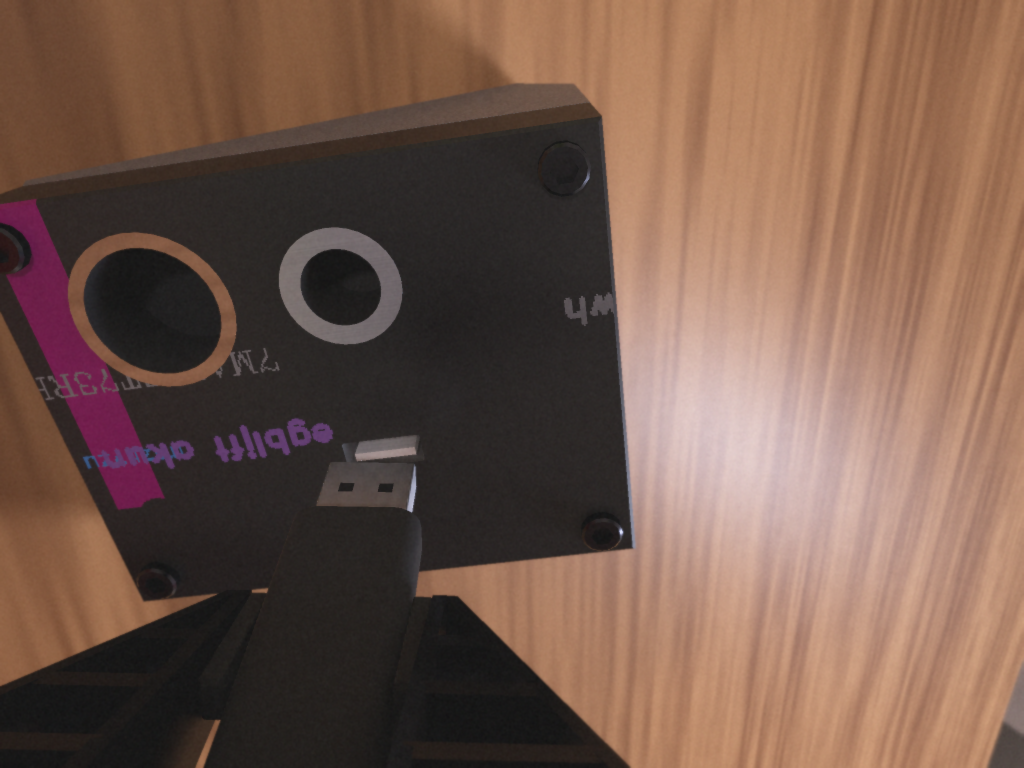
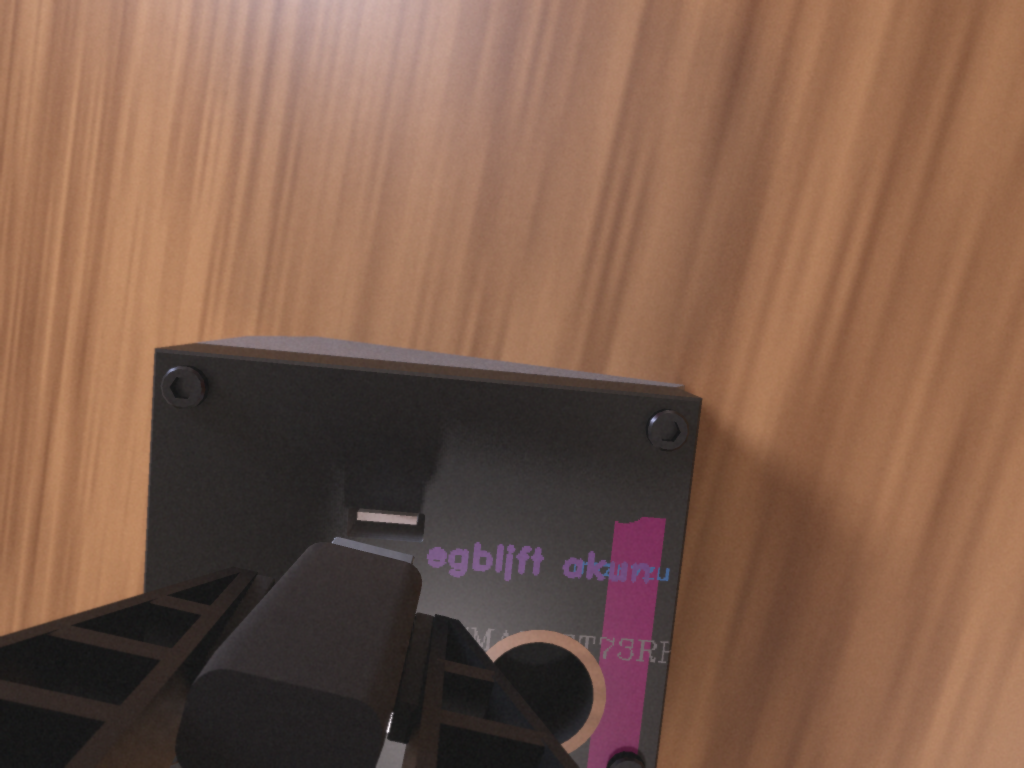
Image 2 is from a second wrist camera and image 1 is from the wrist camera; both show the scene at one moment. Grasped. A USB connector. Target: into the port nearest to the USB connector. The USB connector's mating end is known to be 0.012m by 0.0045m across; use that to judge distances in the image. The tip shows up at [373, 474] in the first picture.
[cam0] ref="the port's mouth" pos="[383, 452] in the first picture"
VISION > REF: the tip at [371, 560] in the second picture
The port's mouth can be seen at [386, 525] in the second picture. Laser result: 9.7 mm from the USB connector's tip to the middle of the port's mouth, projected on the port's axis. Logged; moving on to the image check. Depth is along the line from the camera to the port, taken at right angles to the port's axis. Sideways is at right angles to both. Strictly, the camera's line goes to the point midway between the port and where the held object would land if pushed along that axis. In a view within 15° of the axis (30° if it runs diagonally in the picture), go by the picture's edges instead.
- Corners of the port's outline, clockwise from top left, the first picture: [341, 443], [419, 434], [425, 460], [348, 469]
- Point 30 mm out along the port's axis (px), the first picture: [343, 587]
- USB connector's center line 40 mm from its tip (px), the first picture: [309, 736]
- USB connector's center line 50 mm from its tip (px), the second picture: [282, 733]
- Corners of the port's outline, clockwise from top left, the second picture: [348, 507], [425, 513], [423, 542], [346, 536]
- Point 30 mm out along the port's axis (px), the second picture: [353, 600]
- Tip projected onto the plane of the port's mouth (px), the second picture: [380, 539]
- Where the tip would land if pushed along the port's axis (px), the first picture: [384, 438]

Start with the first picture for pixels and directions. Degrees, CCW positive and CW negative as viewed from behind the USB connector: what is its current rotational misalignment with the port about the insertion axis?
-10°

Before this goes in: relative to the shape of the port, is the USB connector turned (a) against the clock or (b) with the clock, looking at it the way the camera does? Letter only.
b

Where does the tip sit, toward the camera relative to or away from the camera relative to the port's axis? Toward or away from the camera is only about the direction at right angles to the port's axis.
Toward

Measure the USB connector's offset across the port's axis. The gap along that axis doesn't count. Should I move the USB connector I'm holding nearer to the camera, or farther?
I should move it farther.

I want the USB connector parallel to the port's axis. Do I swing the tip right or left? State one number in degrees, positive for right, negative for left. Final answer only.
2

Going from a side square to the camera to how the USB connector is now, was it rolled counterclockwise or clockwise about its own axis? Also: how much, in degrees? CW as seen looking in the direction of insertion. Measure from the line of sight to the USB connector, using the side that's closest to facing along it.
Counterclockwise, 15°

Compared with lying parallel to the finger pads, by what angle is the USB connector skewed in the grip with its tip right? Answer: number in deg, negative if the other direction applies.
-1

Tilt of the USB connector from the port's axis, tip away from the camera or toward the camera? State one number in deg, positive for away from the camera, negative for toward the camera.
-4

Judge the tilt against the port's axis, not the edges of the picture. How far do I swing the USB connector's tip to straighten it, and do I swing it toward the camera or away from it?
4°, away from the camera
